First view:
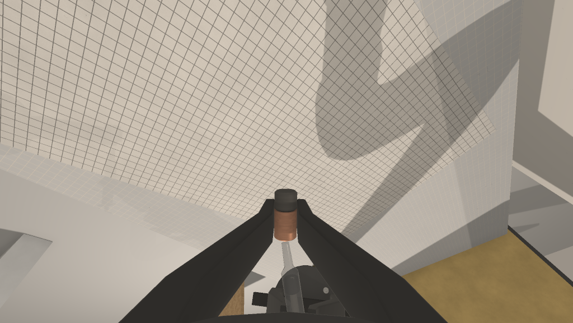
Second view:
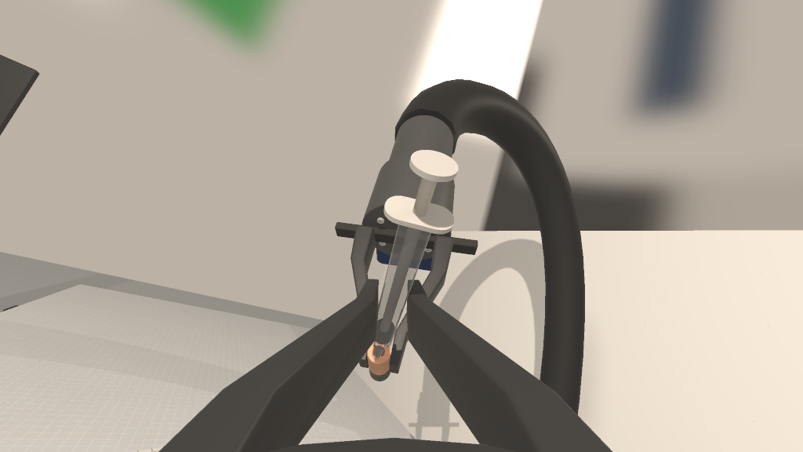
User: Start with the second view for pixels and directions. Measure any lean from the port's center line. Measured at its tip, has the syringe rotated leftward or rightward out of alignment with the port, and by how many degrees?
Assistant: Leftward, 10°
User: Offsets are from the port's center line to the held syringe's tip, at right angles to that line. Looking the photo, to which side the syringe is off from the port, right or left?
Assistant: Left
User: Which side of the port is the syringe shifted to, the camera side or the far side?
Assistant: The camera side, 3.9 mm.
